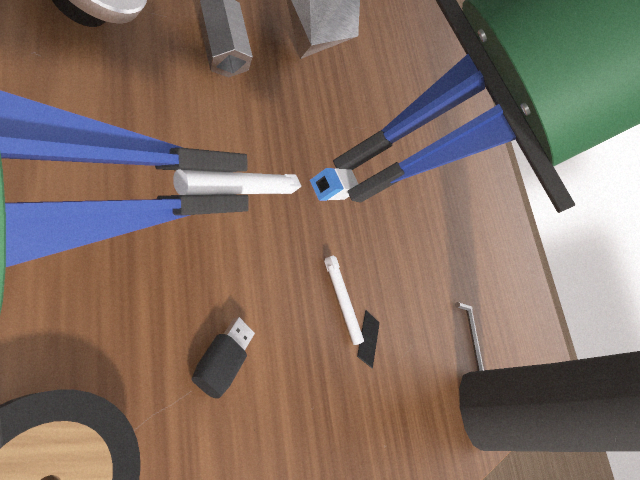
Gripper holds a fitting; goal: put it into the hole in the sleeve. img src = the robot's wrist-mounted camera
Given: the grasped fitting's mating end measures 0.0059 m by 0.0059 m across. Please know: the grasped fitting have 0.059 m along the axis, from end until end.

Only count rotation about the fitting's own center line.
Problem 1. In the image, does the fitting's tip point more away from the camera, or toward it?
away
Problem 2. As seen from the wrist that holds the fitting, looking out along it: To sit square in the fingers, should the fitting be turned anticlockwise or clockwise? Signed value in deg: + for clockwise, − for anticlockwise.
29.1
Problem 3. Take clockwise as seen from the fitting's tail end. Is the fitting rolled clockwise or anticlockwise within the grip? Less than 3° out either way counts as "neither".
anticlockwise
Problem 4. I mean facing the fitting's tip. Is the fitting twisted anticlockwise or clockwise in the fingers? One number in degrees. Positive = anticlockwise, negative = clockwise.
-29.1
